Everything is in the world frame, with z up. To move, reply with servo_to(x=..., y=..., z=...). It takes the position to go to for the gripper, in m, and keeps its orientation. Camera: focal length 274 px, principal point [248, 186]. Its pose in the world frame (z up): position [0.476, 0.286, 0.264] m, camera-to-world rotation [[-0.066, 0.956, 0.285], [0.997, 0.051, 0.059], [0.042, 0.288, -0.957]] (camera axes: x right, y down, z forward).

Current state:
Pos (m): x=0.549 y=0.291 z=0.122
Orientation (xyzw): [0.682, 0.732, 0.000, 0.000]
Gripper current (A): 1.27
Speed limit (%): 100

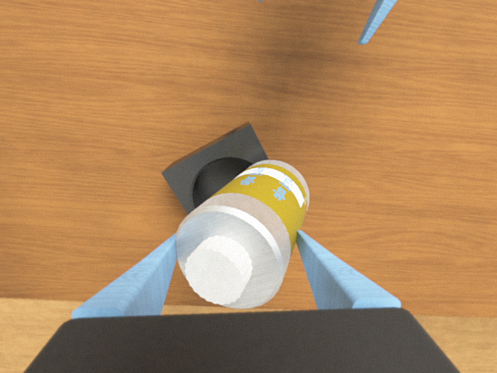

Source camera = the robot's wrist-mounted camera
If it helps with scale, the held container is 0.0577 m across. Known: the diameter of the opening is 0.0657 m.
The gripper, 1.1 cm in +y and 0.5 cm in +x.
servo_to(x=0.554, y=0.302, z=0.122)
